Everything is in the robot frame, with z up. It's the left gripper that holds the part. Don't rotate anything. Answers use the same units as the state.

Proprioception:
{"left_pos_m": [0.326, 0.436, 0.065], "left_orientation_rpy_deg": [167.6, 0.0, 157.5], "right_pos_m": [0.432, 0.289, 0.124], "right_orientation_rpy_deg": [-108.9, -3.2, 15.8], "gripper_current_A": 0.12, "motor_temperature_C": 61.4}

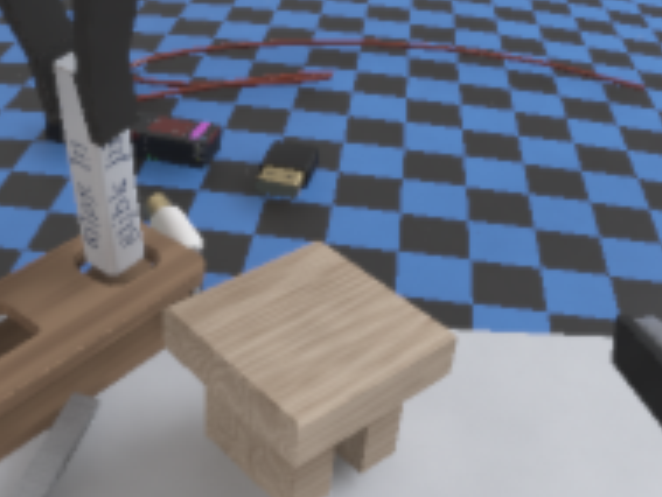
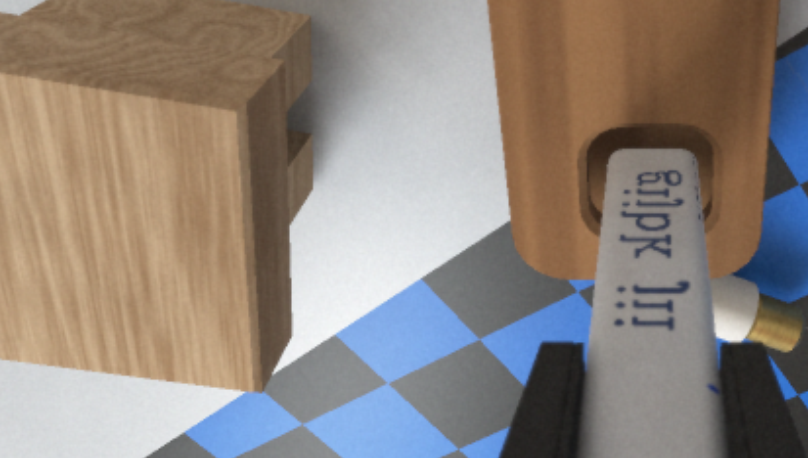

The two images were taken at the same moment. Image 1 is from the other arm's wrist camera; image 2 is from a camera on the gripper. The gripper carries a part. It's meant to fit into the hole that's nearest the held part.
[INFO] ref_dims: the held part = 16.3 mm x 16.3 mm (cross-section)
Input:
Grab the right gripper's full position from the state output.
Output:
[0.432, 0.289, 0.124]
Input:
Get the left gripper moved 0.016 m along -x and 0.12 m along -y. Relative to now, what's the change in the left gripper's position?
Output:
[-0.016, -0.120, 0.000]
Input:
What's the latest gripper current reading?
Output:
0.12 A
